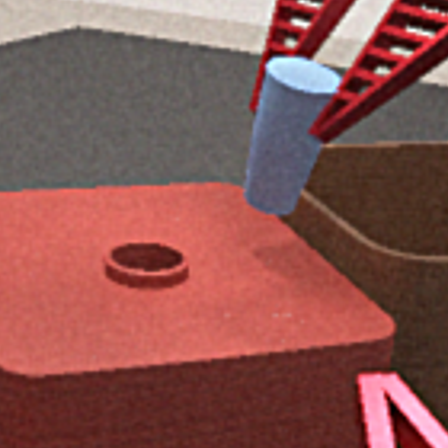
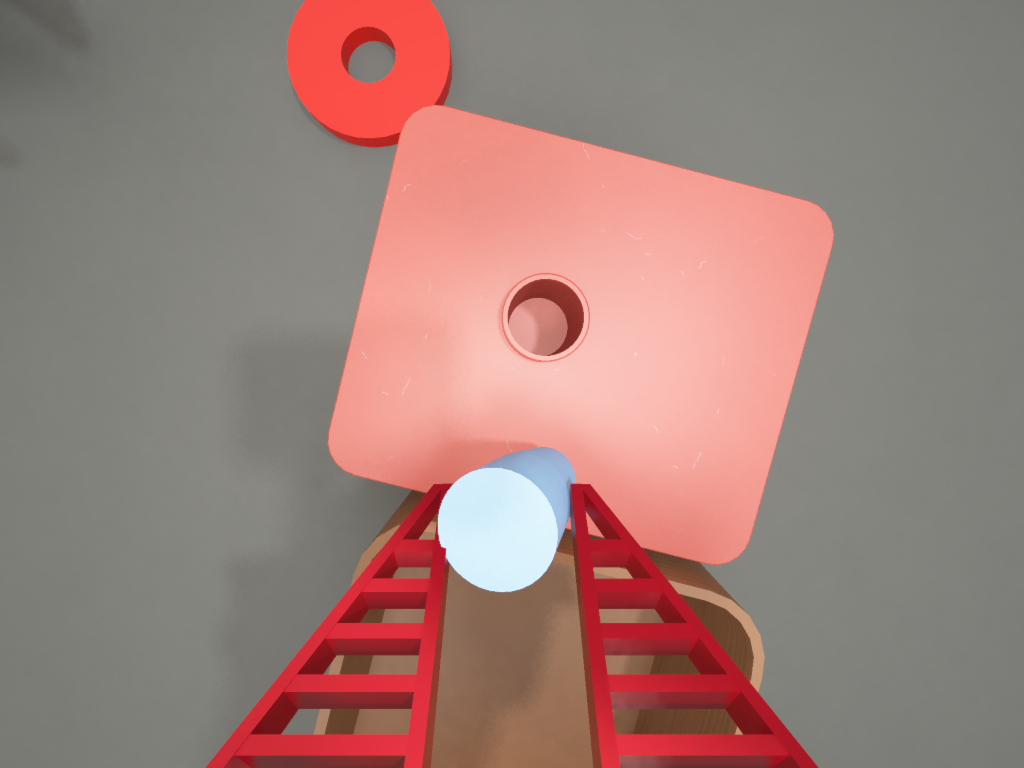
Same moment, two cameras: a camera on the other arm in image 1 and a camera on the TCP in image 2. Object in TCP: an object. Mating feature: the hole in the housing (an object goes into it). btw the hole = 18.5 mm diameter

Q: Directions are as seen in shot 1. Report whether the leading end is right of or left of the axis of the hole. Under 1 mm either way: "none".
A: Right
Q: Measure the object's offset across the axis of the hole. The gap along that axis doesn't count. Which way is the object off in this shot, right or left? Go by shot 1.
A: It's off to the right.
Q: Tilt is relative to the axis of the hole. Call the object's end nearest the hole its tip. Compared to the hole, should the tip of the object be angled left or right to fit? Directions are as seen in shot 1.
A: Right.
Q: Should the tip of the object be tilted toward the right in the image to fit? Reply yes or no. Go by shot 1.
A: yes
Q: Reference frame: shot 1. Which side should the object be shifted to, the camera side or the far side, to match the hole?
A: The camera side, 20.7 mm.
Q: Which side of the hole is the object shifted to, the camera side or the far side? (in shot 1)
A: The far side, 20.7 mm.
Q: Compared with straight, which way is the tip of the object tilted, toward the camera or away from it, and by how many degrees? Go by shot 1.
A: Away from the camera, 13°
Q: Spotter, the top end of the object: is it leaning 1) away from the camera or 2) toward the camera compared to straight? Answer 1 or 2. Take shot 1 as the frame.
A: 2
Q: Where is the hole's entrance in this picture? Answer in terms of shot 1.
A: (147, 256)
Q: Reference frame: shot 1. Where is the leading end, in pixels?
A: (269, 200)
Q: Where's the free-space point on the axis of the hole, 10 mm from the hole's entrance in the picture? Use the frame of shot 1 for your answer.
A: (149, 219)
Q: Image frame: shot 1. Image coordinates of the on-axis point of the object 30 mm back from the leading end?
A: (297, 101)
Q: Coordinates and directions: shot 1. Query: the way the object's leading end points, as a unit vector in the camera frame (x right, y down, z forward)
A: [-0.19, 0.83, 0.52]
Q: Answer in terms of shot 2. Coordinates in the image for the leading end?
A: (544, 478)
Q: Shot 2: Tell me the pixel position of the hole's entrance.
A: (545, 317)
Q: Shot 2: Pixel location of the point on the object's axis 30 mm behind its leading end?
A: (508, 516)
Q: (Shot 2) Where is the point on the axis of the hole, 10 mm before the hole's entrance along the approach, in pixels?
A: (548, 313)
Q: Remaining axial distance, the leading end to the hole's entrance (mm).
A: 10.3 mm
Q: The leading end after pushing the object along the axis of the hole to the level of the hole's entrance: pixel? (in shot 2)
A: (541, 468)
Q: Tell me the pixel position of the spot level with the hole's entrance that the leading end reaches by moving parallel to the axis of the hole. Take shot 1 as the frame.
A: (265, 236)
